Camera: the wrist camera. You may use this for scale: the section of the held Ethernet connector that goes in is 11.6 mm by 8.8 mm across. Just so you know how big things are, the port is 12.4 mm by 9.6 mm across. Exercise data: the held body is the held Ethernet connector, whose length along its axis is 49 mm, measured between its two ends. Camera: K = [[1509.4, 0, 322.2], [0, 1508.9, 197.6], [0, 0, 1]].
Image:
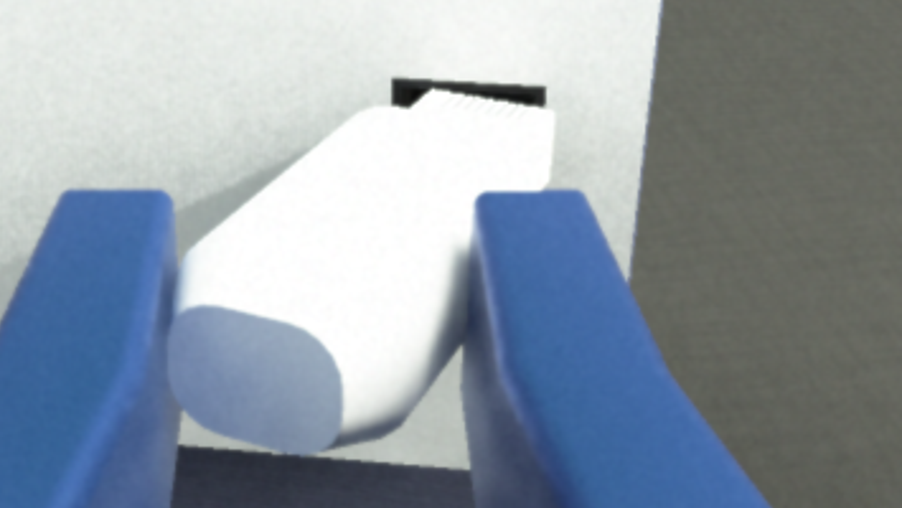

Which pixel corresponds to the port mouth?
[466, 126]

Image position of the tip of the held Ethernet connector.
[490, 133]

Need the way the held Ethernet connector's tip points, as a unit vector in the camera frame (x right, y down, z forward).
[0.41, -0.36, 0.84]

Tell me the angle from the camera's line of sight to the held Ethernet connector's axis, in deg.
27

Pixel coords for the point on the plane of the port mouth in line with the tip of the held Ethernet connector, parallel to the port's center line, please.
[492, 118]

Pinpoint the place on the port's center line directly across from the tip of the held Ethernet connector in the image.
[464, 141]

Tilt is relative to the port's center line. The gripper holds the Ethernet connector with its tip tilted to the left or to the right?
The tip is tilted to the right.

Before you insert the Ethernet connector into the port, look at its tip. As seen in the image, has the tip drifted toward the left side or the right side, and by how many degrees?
The right side, 17 degrees

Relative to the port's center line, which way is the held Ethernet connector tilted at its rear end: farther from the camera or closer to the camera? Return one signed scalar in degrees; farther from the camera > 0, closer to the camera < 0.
-4

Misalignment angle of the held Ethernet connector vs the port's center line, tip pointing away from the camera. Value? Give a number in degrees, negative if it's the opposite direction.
4

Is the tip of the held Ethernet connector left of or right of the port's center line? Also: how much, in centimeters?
0.2 cm right

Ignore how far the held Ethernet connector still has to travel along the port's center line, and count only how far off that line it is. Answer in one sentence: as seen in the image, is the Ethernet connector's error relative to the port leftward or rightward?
Its error is rightward.

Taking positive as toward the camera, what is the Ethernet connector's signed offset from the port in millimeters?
+1 mm

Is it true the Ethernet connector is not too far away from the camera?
Yes
